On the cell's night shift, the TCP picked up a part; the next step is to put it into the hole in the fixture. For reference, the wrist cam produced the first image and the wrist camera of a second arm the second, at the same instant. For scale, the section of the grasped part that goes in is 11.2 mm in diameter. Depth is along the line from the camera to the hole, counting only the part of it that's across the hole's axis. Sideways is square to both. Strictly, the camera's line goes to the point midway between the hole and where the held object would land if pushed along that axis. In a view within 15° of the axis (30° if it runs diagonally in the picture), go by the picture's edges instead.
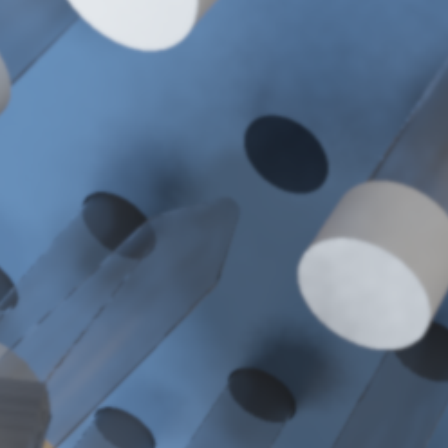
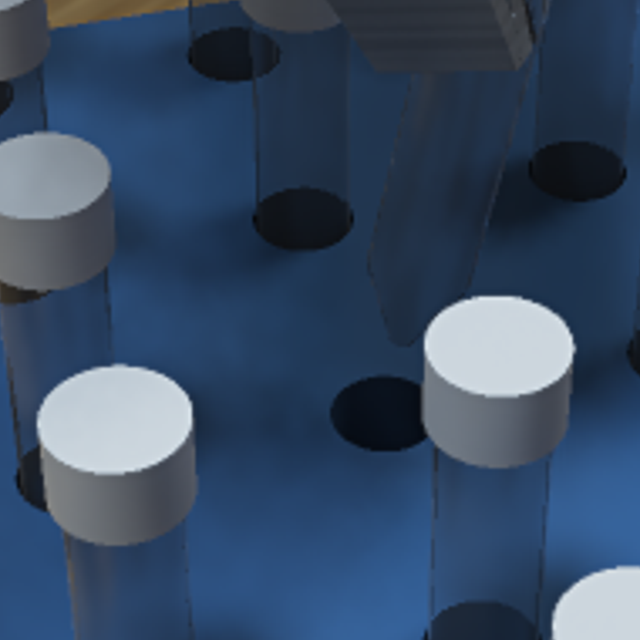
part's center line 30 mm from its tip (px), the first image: (74, 359)
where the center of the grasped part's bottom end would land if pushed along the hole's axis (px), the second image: (399, 419)
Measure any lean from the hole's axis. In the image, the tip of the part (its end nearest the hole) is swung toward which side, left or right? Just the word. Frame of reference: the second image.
left
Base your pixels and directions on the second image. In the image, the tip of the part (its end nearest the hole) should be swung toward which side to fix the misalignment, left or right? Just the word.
right
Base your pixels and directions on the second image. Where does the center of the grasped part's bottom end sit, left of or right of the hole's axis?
right
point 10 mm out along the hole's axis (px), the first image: (252, 201)
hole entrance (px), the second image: (384, 413)
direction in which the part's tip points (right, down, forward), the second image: [-0.19, 0.71, 0.68]
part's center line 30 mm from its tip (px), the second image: (458, 122)
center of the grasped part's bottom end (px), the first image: (231, 206)
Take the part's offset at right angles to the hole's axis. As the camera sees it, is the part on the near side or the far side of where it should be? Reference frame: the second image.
the near side
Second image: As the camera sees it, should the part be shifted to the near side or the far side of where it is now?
the far side
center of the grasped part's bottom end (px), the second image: (401, 337)
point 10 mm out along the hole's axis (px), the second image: (385, 346)
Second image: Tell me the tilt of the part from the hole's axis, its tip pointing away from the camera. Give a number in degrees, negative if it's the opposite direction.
1
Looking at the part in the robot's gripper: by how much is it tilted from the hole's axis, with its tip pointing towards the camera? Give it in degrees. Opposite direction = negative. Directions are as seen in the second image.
-1
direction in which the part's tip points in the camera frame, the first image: [0.51, -0.67, 0.53]
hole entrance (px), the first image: (286, 155)
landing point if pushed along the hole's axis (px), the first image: (272, 150)
